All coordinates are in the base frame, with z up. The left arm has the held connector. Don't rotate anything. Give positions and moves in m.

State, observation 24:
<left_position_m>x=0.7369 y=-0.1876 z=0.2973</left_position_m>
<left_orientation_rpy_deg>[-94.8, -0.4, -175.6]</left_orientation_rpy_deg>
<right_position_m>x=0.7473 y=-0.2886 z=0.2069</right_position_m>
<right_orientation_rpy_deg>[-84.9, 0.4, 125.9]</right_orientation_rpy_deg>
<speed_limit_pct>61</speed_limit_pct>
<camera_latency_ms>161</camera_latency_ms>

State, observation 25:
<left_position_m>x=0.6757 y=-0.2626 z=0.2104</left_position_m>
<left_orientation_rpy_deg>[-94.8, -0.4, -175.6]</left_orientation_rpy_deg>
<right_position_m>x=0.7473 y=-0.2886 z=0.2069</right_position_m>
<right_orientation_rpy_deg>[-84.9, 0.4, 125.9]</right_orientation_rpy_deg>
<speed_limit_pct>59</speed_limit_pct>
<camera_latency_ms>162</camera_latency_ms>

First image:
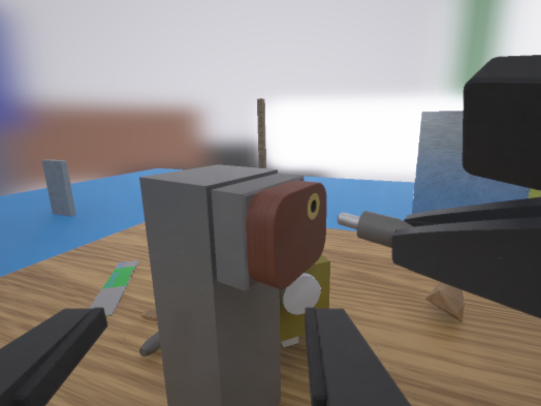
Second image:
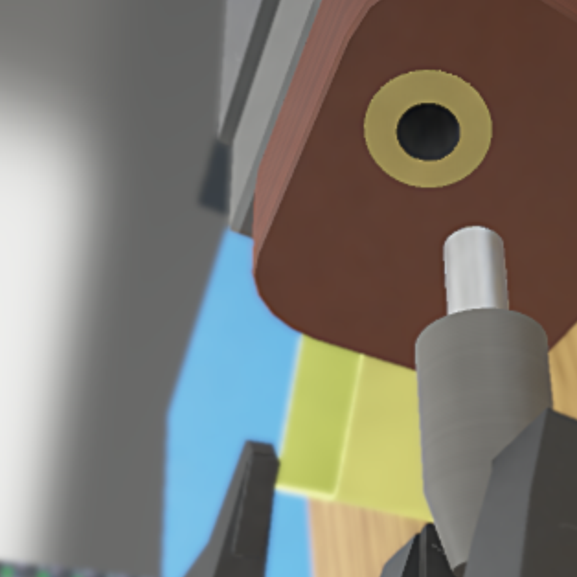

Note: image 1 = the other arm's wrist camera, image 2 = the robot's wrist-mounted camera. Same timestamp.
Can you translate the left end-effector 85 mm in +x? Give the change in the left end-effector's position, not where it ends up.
x=0.0850 y=0.0000 z=0.0000
